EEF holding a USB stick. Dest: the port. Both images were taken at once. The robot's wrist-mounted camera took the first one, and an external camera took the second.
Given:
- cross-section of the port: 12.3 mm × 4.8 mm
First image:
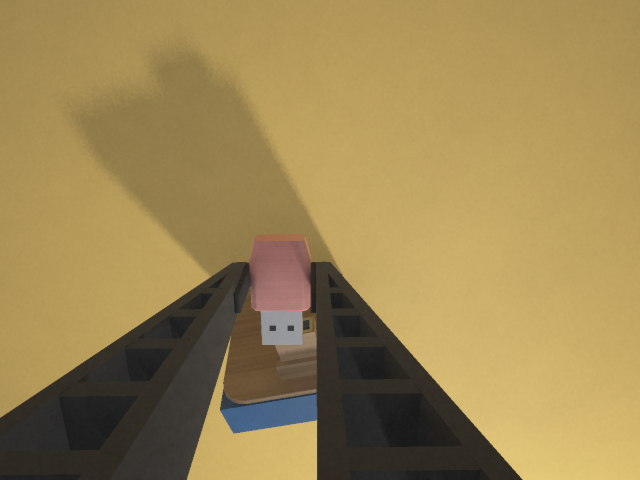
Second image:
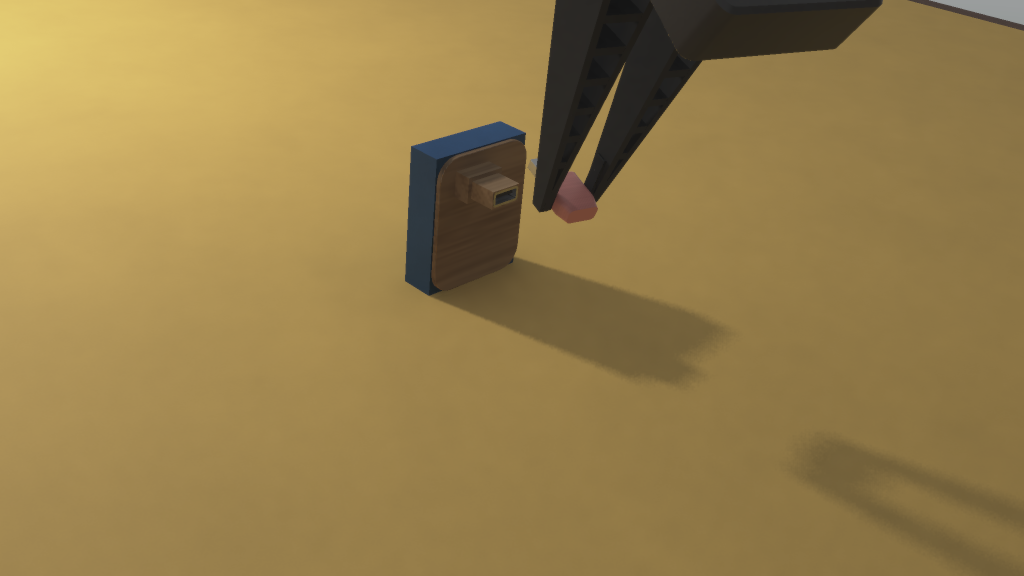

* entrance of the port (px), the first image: (293, 327)
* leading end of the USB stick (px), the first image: (282, 341)
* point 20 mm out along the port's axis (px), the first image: (280, 287)
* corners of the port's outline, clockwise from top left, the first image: (277, 325), (309, 319), (309, 329), (277, 334)
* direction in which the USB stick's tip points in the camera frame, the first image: [0.00, 0.96, 0.29]
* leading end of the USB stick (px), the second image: (540, 161)
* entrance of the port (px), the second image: (505, 196)
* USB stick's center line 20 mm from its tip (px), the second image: (565, 193)
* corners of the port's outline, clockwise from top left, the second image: (495, 195), (516, 188), (515, 198), (495, 205)
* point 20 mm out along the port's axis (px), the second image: (539, 213)
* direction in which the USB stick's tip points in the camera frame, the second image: [-0.48, -0.70, 0.52]
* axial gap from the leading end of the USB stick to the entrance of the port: 19 mm
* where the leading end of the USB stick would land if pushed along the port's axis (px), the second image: (508, 145)
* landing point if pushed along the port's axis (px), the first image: (297, 380)
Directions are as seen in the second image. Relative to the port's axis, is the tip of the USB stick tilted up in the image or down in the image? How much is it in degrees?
22° up
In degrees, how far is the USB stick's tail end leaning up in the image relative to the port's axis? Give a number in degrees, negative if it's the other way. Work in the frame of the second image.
-22
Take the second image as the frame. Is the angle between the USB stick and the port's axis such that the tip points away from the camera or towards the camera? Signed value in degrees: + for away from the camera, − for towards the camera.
1
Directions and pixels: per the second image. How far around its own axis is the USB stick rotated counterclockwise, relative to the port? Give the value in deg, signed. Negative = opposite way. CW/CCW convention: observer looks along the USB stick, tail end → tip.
0
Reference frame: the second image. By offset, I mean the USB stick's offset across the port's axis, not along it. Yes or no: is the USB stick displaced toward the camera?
Yes
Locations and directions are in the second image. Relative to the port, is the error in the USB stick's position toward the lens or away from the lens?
Toward the lens
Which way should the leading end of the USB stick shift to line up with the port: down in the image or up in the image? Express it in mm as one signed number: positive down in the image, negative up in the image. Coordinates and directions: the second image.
19
